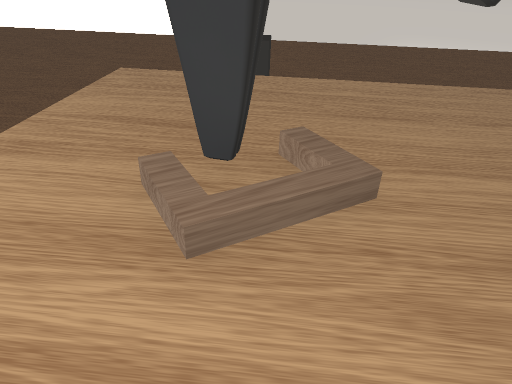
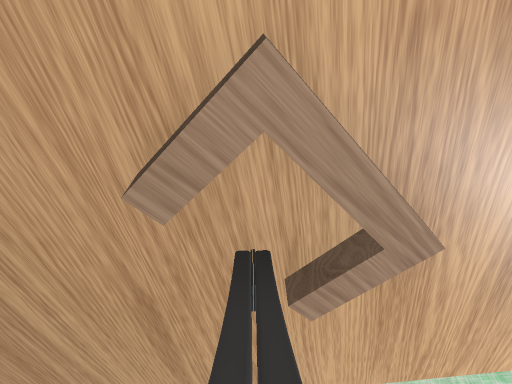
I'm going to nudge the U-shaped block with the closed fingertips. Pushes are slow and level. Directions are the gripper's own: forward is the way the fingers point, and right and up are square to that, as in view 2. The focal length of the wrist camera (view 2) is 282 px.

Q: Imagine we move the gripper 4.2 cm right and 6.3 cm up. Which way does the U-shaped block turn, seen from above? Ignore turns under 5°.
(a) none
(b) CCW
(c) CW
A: a
